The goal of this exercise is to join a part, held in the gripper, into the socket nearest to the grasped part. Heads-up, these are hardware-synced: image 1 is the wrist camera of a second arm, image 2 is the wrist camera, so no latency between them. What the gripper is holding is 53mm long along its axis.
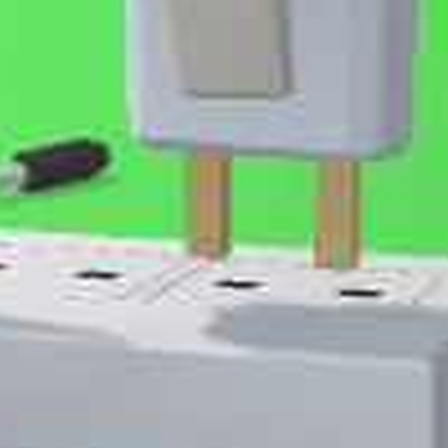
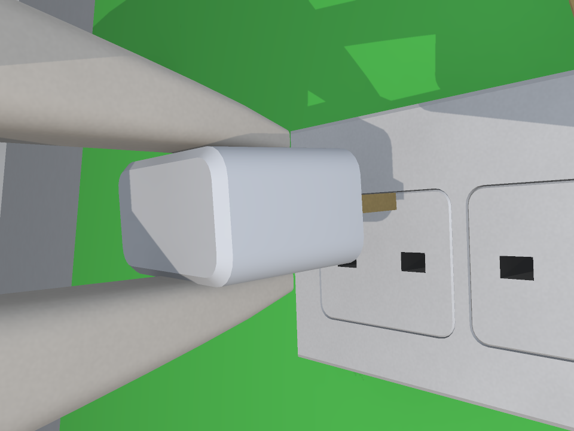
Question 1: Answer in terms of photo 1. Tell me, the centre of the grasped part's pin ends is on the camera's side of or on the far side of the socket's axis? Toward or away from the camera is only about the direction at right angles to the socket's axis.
Camera's side
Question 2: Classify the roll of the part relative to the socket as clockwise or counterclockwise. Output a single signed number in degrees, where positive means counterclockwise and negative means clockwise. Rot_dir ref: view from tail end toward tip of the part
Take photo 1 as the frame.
-1
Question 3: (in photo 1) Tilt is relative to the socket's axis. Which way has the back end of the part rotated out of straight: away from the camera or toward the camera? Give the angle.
Away from the camera, 2°
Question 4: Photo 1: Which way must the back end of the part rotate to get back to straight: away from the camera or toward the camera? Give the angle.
Toward the camera, 2°
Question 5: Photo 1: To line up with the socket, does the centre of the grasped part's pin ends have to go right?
Yes
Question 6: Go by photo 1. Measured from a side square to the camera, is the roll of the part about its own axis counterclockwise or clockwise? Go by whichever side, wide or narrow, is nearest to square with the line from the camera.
Clockwise
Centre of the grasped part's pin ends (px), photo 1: [271, 262]
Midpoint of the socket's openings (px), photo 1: [297, 289]
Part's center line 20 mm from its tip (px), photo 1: [272, 136]
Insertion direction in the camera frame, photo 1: [-0.01, 0.92, 0.38]
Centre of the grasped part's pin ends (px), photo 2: [352, 202]
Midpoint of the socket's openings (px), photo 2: [377, 260]
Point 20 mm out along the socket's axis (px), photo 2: [323, 267]
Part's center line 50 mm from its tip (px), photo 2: [175, 217]
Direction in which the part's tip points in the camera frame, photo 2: [0.77, -0.07, 0.64]
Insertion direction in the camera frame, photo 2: [0.76, -0.03, 0.65]
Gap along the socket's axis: 0.0079 m
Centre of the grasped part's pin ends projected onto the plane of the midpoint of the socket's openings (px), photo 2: [373, 202]
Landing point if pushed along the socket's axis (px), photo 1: [273, 310]
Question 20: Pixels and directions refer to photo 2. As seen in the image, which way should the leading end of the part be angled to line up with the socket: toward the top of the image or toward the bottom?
bottom
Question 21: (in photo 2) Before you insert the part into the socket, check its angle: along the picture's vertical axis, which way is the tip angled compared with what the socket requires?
Up
